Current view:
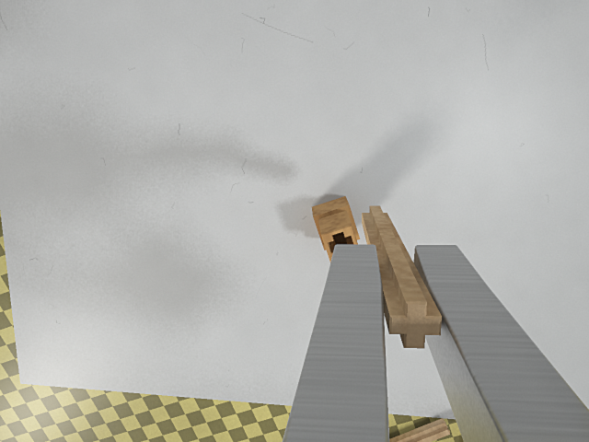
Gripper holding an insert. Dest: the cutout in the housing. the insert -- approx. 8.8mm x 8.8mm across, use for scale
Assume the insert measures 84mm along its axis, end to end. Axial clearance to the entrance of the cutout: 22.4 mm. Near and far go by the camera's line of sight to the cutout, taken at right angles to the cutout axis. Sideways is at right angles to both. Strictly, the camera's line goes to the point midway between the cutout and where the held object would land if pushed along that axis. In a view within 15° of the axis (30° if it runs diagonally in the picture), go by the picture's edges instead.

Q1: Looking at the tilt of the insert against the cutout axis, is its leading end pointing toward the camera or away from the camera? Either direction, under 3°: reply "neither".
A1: away
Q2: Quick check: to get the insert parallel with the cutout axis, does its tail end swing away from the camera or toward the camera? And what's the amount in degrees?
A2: away, 5°
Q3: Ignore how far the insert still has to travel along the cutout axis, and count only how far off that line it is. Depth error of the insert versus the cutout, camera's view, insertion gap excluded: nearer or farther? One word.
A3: nearer
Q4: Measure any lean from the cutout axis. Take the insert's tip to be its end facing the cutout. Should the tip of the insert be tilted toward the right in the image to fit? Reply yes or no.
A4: no
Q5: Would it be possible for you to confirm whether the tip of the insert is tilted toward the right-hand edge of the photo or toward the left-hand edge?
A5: It is tilted toward the right-hand edge.
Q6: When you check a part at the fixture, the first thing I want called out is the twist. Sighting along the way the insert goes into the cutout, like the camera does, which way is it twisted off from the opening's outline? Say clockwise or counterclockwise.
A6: clockwise
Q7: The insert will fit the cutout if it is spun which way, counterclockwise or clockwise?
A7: counterclockwise
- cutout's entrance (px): (341, 244)
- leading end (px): (374, 217)
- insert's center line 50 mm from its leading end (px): (391, 263)
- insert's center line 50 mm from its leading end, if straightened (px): (407, 276)
